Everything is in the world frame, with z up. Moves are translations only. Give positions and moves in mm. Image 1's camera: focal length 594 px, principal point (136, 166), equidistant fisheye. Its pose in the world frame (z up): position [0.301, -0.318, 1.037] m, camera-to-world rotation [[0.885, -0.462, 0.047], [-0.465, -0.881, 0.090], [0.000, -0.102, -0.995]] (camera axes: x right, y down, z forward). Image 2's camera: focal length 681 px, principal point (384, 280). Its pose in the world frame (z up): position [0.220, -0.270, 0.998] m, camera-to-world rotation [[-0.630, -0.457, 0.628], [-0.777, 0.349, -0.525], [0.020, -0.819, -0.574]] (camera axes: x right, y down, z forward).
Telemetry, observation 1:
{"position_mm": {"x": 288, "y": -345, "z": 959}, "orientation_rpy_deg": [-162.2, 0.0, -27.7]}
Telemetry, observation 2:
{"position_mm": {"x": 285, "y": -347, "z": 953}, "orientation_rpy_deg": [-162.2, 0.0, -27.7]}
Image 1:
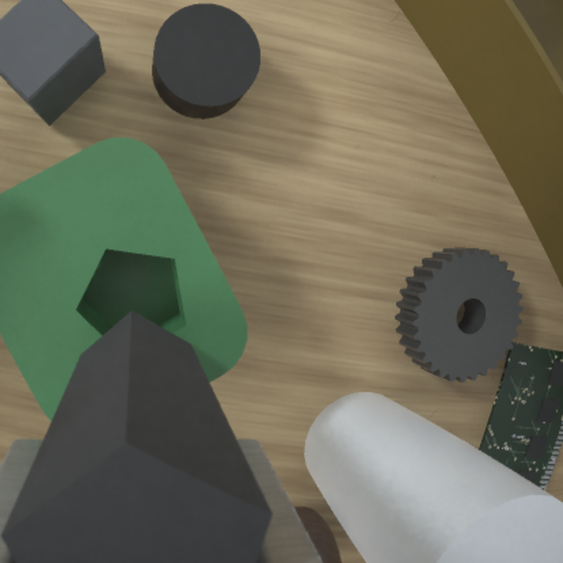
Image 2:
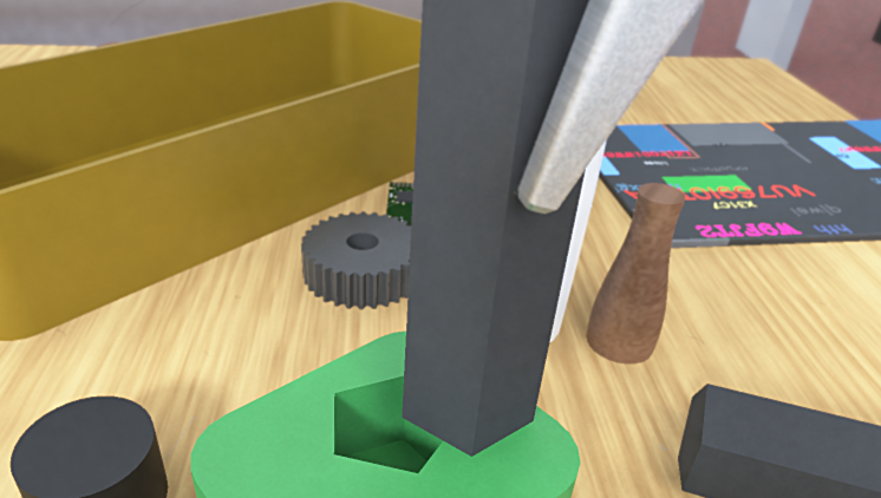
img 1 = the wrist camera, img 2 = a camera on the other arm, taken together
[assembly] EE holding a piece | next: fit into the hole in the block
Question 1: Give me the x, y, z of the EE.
{"x": 285, "y": -347, "z": 953}
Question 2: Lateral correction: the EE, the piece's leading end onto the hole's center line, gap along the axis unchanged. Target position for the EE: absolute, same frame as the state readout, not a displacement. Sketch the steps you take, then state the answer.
Now at {"x": 285, "y": -347, "z": 953}
Move by {"x": 7, "y": 15, "z": 0}
x: 285 + 7 = 292
y: -347 + 15 = -332
z: 953 + 0 = 953
Final answer: {"x": 292, "y": -332, "z": 953}
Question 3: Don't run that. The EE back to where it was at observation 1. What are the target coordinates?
{"x": 288, "y": -345, "z": 959}
